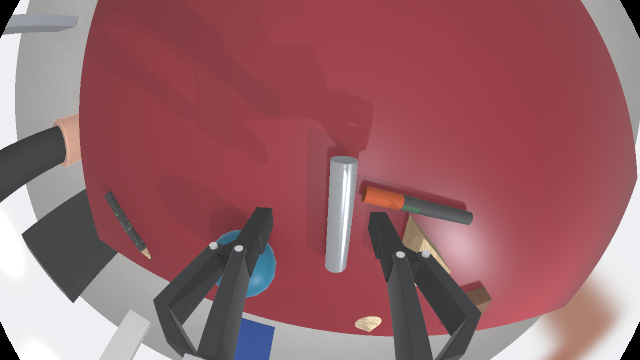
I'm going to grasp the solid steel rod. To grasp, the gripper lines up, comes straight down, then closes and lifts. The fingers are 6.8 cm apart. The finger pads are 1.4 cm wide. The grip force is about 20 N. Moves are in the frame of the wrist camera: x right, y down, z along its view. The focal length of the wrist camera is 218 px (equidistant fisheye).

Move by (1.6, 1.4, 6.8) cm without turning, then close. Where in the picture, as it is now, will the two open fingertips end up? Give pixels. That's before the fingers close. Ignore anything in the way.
(303, 219) and (369, 221)

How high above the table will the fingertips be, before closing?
0.9 cm

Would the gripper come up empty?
No.

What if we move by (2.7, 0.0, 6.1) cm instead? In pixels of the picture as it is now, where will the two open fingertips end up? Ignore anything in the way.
(313, 206) and (381, 208)

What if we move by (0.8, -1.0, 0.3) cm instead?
(284, 202) and (379, 205)

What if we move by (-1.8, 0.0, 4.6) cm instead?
(264, 208) and (338, 211)

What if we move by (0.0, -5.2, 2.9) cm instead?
(280, 148) and (361, 151)
